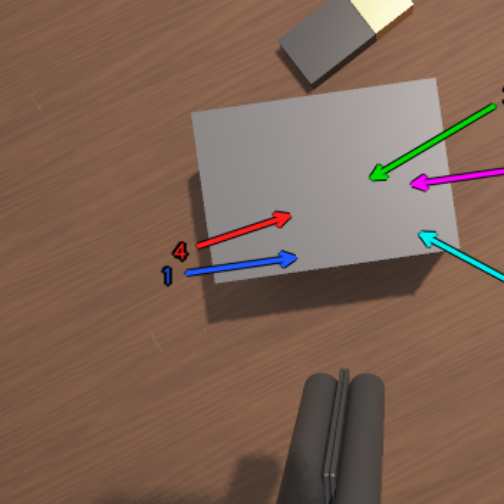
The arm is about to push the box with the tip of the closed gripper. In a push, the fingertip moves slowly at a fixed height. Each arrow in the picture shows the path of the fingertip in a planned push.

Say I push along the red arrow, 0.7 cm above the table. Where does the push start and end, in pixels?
From (198, 245) to (287, 216)

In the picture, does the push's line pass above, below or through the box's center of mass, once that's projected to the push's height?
Through it

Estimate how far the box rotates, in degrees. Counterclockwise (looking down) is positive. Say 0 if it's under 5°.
0
